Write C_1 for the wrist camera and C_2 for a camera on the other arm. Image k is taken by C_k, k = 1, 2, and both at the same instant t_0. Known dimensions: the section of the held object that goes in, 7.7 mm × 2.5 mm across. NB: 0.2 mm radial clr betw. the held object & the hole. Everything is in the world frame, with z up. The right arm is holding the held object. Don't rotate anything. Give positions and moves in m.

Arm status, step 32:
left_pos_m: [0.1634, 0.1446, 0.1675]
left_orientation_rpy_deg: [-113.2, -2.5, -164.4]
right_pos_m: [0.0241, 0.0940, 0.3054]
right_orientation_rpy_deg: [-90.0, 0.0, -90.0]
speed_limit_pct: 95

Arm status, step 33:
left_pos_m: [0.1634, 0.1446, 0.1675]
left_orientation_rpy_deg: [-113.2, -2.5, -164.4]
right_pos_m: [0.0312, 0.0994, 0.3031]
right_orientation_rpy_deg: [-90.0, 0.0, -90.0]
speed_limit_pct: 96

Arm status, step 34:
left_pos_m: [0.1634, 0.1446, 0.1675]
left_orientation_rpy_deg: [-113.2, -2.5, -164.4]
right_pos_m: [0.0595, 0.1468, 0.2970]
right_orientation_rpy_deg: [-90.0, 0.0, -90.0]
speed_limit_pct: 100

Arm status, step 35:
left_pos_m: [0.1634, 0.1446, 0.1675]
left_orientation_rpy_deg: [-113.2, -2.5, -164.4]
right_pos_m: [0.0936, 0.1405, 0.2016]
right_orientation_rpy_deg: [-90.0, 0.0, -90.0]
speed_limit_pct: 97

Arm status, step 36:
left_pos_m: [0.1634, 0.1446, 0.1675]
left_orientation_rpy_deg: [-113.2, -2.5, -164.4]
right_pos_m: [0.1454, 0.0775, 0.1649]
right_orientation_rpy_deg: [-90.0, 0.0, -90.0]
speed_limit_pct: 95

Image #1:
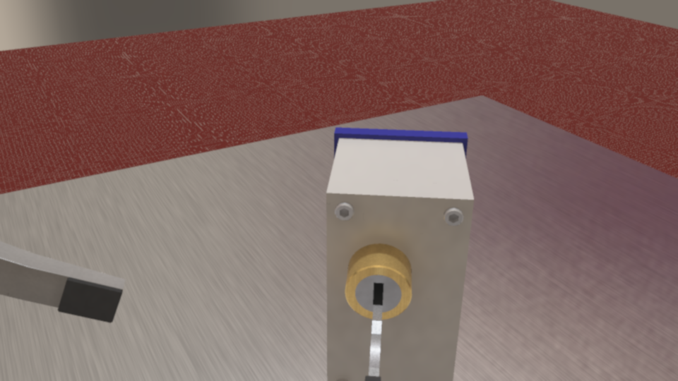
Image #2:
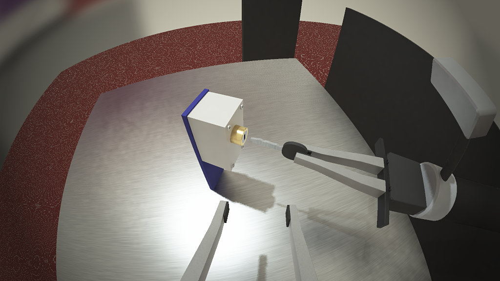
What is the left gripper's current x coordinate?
0.1634 m

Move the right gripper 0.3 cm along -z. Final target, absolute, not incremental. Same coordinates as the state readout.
[0.1454, 0.0775, 0.1619]
